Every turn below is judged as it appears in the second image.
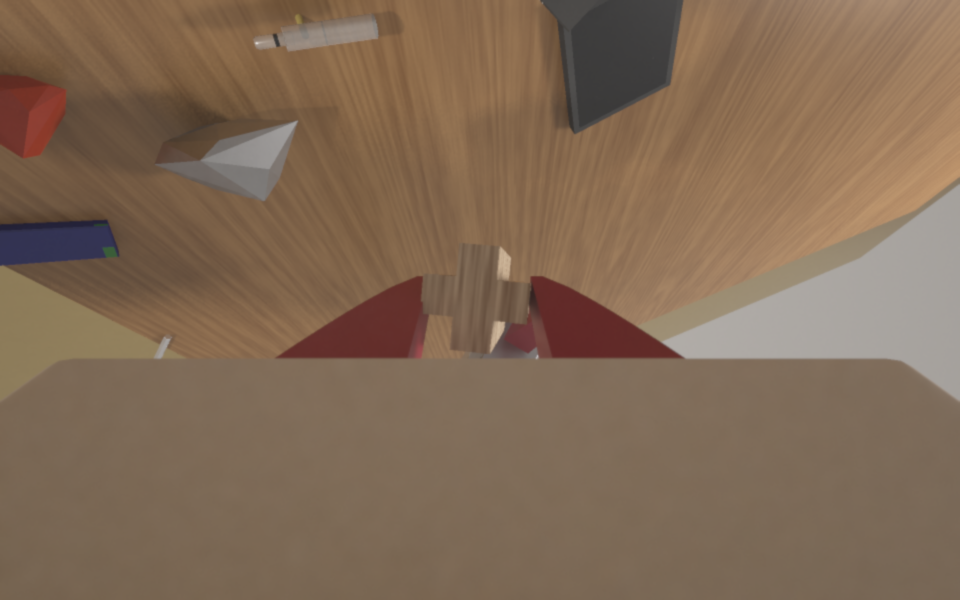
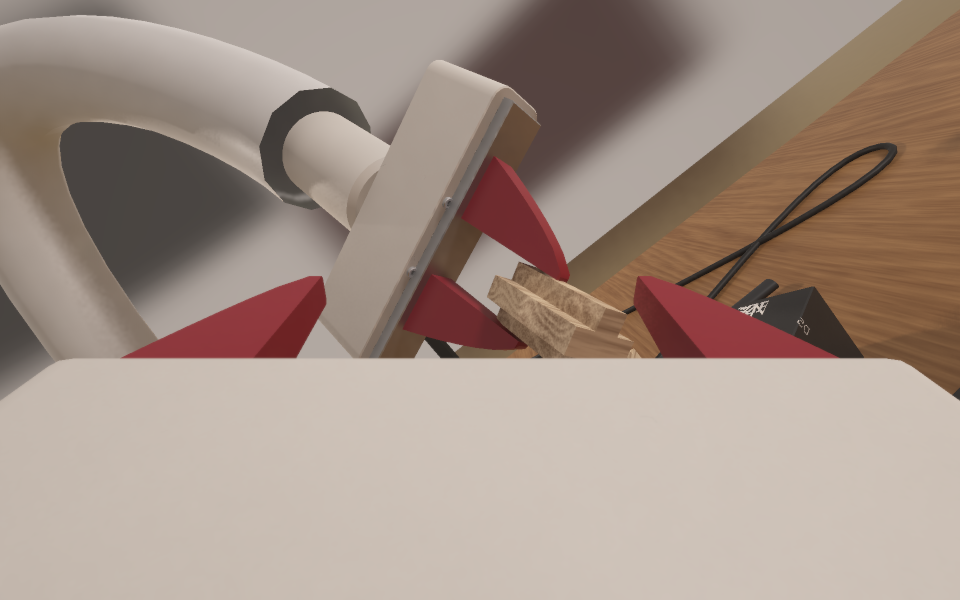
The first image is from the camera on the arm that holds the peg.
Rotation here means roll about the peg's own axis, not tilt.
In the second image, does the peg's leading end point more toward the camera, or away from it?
Toward
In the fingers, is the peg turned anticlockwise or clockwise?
Anticlockwise
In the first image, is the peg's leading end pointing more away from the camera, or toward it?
Away
